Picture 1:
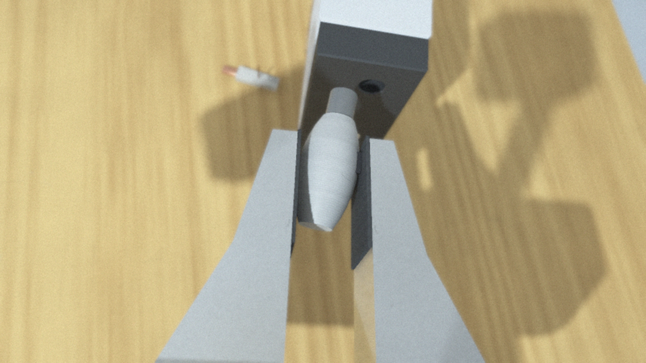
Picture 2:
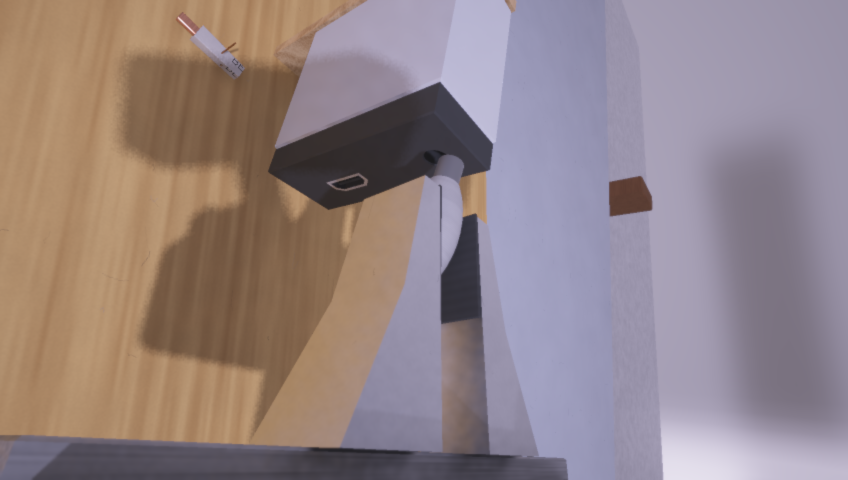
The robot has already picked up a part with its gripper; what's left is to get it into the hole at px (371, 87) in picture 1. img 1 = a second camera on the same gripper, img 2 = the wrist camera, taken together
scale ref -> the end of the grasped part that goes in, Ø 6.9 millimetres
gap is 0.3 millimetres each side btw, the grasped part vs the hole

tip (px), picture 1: [344, 93]
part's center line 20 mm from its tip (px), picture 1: [327, 168]
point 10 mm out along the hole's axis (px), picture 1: [369, 118]
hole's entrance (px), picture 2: [435, 158]
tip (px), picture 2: [451, 162]
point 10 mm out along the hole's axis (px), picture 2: [430, 186]
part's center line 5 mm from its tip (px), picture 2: [446, 178]
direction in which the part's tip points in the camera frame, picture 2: [0.27, -0.86, 0.43]
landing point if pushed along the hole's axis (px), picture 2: [457, 126]
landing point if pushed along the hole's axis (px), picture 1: [347, 53]
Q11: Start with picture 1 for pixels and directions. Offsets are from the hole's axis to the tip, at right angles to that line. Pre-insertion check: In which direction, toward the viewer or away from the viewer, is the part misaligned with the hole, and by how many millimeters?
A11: Toward the viewer, 15 mm
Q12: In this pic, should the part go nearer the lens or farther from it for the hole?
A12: Farther
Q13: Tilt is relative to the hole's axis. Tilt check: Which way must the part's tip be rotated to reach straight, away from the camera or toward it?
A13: The tip must be rotated 3° away from the camera.
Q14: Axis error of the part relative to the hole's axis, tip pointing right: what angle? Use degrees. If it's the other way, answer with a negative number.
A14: 7
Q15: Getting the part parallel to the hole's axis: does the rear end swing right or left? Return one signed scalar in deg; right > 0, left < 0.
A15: 7
